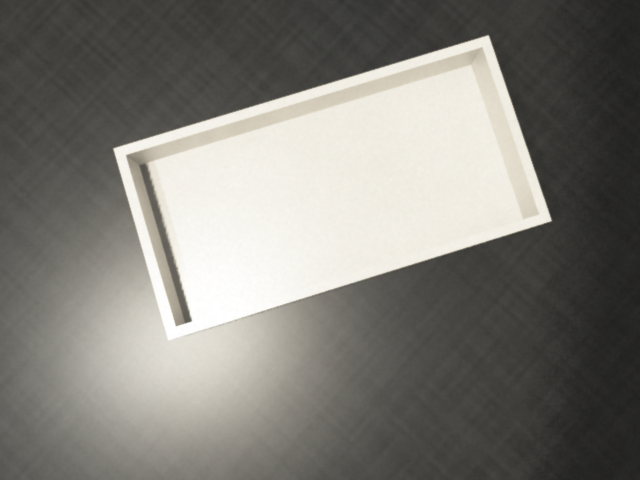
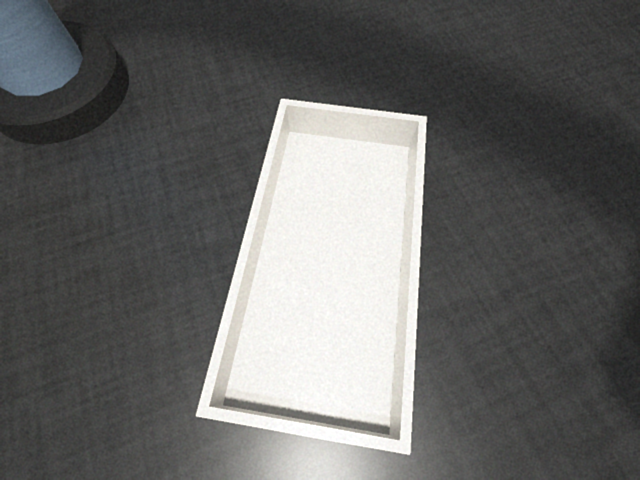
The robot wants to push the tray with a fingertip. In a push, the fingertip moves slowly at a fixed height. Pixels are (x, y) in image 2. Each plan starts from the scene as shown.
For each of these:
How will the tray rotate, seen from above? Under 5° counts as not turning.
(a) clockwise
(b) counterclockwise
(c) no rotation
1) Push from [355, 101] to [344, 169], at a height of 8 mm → c
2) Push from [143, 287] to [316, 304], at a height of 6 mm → b
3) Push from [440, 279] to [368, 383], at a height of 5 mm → a
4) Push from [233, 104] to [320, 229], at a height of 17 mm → a
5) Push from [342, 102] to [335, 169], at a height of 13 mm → c
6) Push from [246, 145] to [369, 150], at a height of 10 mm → a
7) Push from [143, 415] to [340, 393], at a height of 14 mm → b
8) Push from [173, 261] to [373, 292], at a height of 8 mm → b
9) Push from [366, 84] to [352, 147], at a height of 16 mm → c
